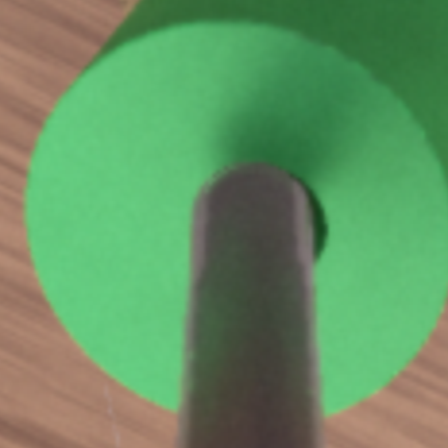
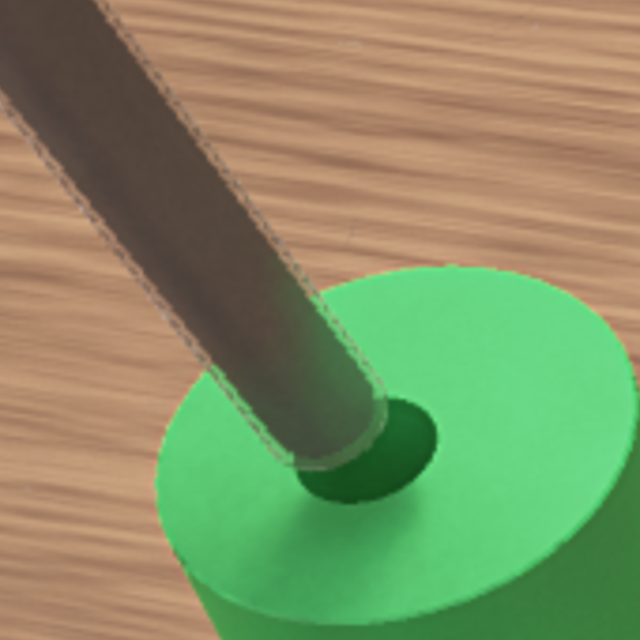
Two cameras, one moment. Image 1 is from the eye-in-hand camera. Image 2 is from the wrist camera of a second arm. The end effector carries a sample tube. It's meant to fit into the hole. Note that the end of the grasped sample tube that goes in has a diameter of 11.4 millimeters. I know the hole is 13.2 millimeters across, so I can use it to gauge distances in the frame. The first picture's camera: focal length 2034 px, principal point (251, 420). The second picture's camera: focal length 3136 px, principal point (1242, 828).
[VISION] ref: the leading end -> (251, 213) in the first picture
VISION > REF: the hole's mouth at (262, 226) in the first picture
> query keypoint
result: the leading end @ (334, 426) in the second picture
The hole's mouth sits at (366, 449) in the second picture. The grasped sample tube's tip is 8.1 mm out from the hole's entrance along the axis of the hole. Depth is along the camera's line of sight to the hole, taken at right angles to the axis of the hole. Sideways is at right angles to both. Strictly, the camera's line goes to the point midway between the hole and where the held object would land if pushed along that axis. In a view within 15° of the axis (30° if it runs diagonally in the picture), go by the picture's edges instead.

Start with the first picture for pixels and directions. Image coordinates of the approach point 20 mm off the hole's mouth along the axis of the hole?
(222, 310)

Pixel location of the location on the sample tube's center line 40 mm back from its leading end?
(251, 415)

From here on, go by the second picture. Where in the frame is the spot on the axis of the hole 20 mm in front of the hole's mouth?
(295, 289)

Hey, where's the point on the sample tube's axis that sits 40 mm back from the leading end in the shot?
(80, 89)

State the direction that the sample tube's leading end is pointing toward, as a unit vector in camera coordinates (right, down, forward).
[0.26, 0.55, 0.79]

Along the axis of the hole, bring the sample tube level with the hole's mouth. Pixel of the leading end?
(362, 488)

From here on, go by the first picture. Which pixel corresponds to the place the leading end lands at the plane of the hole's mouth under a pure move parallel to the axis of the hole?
(266, 182)

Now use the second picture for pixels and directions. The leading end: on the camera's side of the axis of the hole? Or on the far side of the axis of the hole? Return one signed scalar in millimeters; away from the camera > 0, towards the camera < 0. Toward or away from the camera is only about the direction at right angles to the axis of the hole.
-4.5

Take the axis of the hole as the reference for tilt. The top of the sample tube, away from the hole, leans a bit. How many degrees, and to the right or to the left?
10° to the left
